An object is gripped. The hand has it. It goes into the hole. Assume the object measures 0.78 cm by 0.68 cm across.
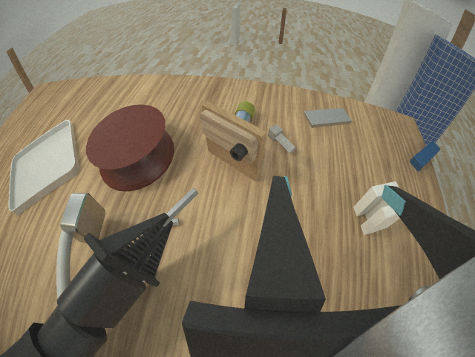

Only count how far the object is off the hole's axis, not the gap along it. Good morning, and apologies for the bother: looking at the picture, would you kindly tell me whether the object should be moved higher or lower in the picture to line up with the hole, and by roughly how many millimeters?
Lower, by 2.6 mm
